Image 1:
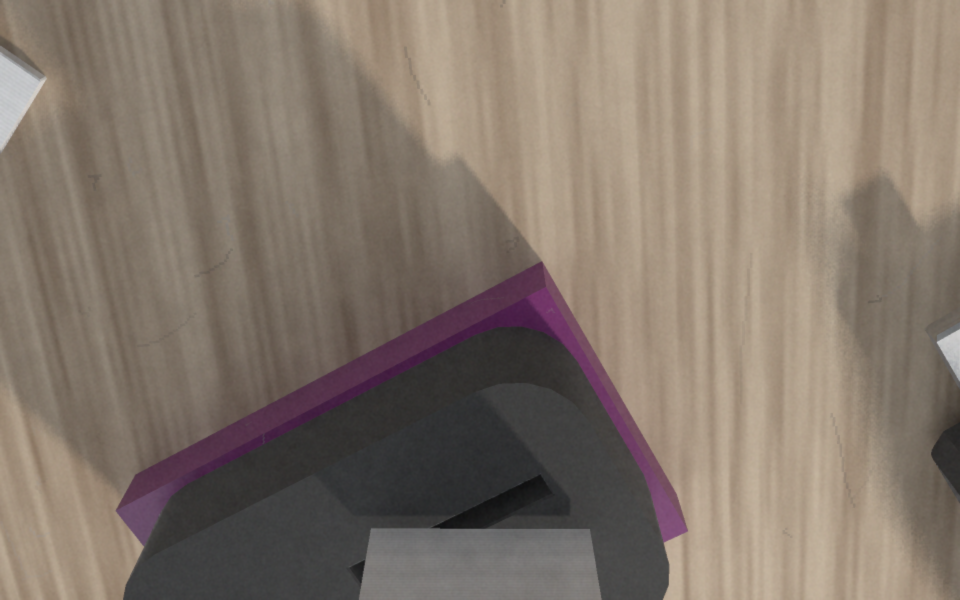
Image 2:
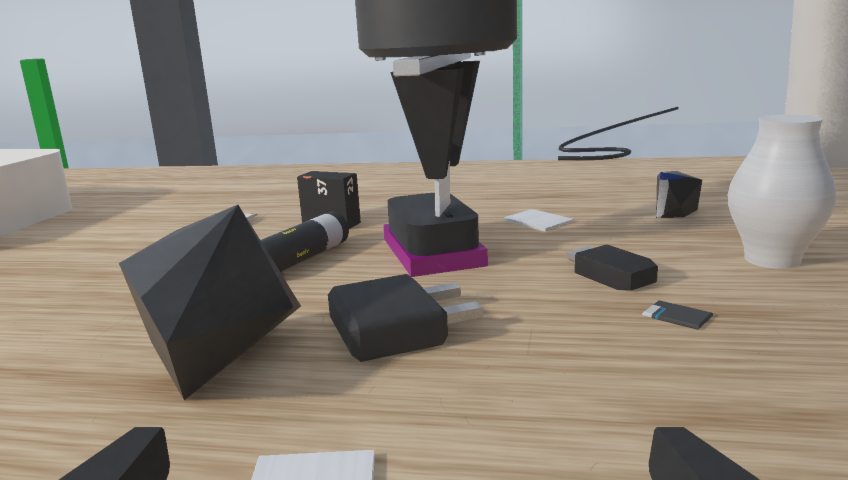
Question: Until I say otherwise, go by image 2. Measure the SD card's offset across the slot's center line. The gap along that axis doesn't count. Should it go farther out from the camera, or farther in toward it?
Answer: Farther out from the camera, 3.5 mm.

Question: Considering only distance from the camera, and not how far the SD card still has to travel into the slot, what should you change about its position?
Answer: Move it farther from the camera
